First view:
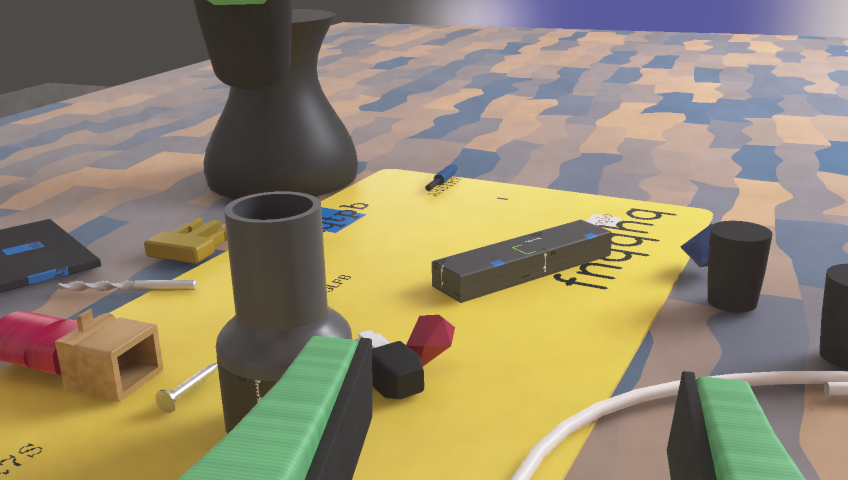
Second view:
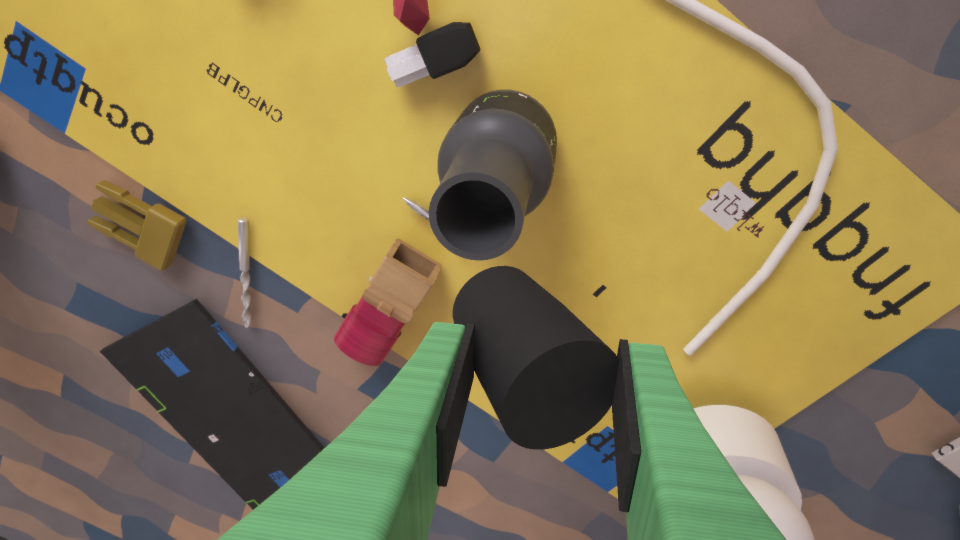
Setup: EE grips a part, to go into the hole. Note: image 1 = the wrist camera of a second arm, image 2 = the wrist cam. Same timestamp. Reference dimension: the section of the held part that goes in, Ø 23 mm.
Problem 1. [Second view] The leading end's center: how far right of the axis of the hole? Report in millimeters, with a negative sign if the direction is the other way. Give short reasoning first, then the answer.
Leading end at (494, 305), hole at (475, 218)
Gap along the axis ≈ 43.3 mm
Pushed straight in, it lands at (513, 225)
Its miss has a component of 38.9 px right
Scale that way ≈ 3.42 px/mm
Offset = 38.9 / 3.42 = 11.4 mm
=> +11.4
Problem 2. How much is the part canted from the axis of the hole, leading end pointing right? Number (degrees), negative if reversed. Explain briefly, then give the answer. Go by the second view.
Leading end at (494, 305)
30 mm back along its center line: (556, 388)
If it were straight, that would be at (473, 393)
The difference has a component of 79.5 px right
At about 5.48 px/mm, that's 79.5 / 5.48 = 14.5 mm
Its tail end leans asin(14.5 / 30) = 29° that way, so its leading end points left
=> -29
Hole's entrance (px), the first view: (272, 206)
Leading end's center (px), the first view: (252, 63)
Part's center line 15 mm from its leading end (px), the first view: (245, 16)
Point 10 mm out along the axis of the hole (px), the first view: (270, 173)
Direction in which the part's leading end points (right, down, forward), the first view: [-0.05, 0.63, 0.78]
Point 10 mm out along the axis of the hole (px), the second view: (469, 232)
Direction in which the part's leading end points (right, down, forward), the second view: [-0.37, -0.44, 0.82]
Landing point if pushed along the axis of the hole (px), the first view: (266, 219)
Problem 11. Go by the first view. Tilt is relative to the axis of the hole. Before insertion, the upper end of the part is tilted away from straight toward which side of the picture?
Left
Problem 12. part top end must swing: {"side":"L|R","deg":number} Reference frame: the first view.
{"side":"R","deg":2}
